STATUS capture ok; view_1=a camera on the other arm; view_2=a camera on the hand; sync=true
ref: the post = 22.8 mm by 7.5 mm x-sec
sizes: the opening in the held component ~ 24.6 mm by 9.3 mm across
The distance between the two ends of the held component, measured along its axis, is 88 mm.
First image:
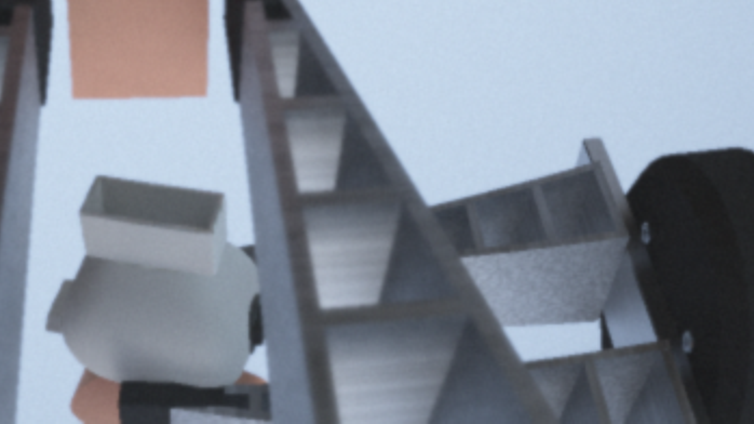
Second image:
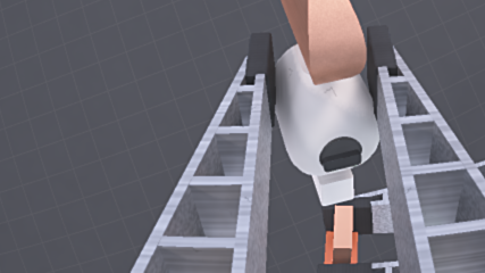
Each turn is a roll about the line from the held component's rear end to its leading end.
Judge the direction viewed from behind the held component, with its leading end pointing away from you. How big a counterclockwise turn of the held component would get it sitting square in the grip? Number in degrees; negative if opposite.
-13
